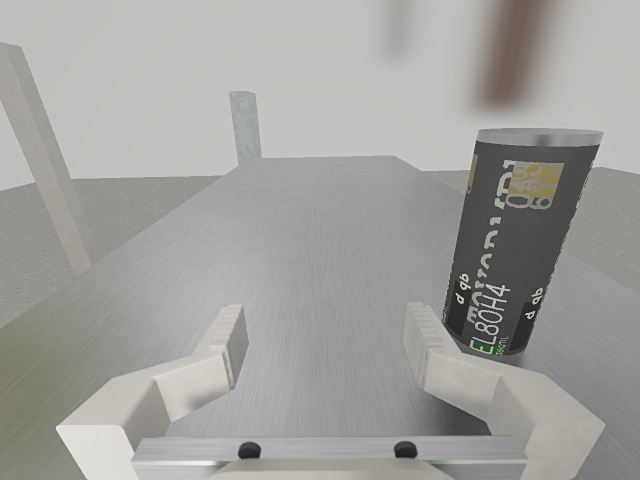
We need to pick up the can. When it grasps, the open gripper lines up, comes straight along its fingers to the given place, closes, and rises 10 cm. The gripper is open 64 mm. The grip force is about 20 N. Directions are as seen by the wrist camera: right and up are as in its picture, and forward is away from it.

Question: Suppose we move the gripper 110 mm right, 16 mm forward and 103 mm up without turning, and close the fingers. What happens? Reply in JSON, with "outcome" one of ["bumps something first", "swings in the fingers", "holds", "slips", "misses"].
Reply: {"outcome": "misses"}
